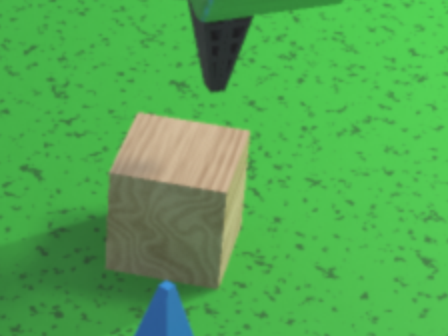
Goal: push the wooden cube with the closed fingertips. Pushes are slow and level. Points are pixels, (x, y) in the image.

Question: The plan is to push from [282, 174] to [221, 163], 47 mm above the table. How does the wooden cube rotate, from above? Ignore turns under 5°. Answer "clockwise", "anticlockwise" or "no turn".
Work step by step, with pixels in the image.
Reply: In the image, it goes mostly left.
The center of mass is at [177, 199]. Projected to the push's height, it's at [179, 172].
The push's line passes above the center of mass.
Pushing left, above the center of mass, turns it counterclockwise.
Answer: anticlockwise
